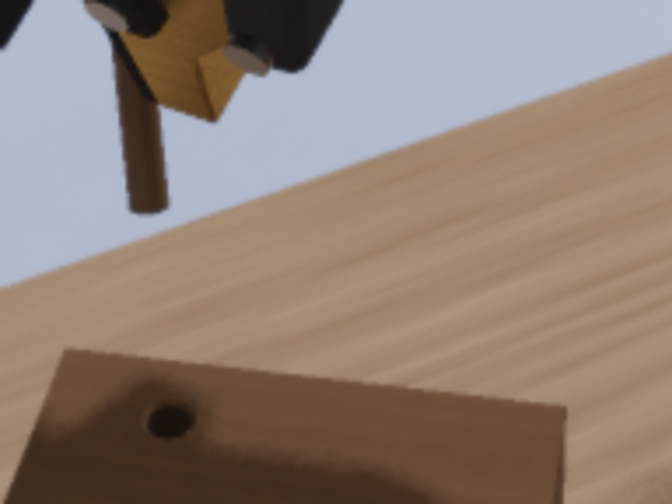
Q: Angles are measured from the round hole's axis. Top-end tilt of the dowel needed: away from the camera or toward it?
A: The top end needs tilting 16° toward the camera.
